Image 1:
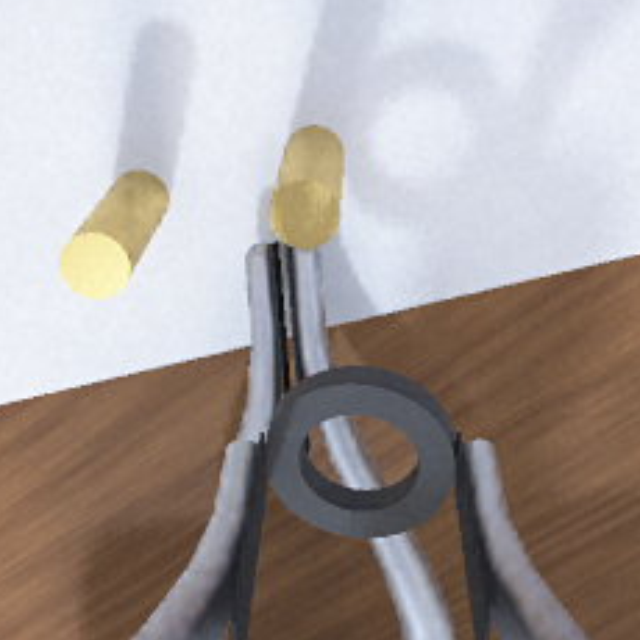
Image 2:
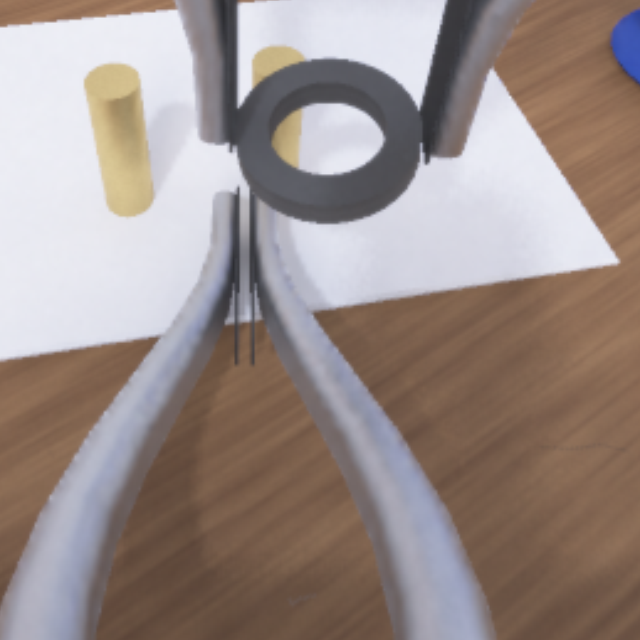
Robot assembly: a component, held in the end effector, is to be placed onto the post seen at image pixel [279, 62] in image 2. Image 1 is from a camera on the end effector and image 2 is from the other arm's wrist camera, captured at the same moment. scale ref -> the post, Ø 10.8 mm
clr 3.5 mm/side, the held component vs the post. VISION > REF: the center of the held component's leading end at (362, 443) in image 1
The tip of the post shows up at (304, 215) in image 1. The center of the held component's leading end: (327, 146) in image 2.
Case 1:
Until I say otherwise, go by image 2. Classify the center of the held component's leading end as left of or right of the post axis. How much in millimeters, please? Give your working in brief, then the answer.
Leading end at (327, 146), post at (279, 62)
Gap along the axis ≈ 10.9 mm
Pushed straight on, it lands at (322, 191)
Its miss has a component of 52.2 px right
Scale that way ≈ 5.5 px/mm
Offset = 52.2 / 5.5 = 9.5 mm
Answer: 9.5 mm right
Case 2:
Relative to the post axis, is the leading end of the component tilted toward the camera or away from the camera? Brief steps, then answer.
If it were straight, the component would be seen about 44° from end-on
It's seen about 37° from end-on
Its tail end leans 44 - 37 = 7° toward the camera, so its leading end points away from the camera
Answer: away
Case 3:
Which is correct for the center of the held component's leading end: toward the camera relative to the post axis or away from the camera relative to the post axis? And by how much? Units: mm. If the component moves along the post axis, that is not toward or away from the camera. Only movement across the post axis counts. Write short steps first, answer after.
Image 2: leading end at (327, 146), post at (279, 62)
Image 1: leading end at (362, 443), post at (304, 215)
Let g be the gap along the axis, d the offset away from image 2's camera, and s the offset to the right in image 2
s ≈ 9.5 mm
In image 2 it looks -12.8 mm out along the axis: 0.76 g + 0.64 d - 0.03 s = -12.8
In image 1 it looks 32.6 mm out along the axis: 0.31 g - 0.94 d - 0.14 s = 32.6
Solving: g = 10.9 mm, d = -32.5 mm
Answer: 32.5 mm toward
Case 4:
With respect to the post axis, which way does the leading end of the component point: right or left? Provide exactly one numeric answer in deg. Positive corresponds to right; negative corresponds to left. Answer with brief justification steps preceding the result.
Leading end at (327, 146)
10 mm back along its center line: (325, 105)
If it were straight, that would be at (332, 99)
The difference has a component of 6.8 px left
At about 6.87 px/mm, that's 6.8 / 6.87 = 1.0 mm
Its tail end leans asin(1.0 / 10) = 6° that way, so its leading end points right
Answer: 6
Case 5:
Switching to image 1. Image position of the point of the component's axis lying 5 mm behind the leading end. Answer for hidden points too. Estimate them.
(358, 464)
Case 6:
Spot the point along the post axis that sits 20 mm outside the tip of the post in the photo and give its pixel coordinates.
(296, 261)
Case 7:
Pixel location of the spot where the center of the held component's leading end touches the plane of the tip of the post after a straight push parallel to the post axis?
(362, 408)
